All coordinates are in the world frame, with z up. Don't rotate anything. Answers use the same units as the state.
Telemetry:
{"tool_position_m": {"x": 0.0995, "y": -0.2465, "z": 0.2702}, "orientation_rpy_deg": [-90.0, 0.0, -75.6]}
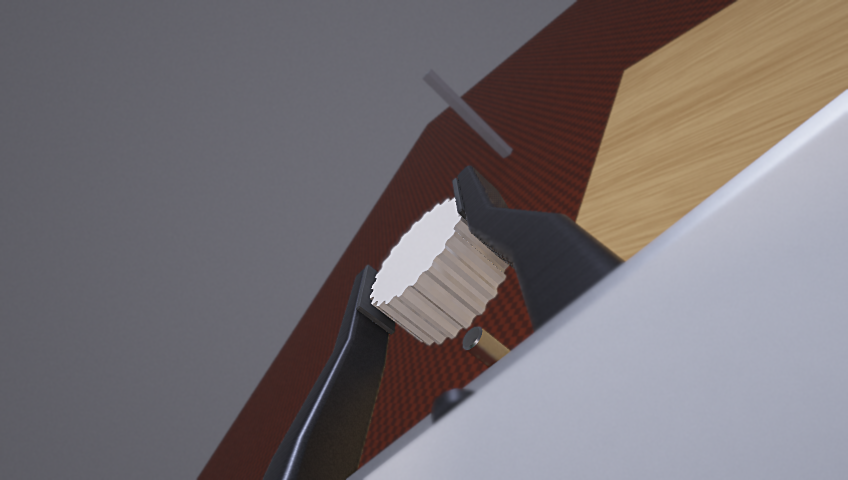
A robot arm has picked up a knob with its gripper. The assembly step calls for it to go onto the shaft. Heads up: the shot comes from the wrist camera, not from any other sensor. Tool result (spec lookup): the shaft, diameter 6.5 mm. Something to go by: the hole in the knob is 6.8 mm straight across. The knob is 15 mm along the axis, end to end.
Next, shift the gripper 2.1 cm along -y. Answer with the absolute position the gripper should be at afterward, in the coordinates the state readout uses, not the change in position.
{"x": 0.0995, "y": -0.2675, "z": 0.2702}

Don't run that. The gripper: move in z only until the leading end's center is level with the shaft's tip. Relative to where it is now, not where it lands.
{"x": 0.0000, "y": 0.0000, "z": -0.0081}
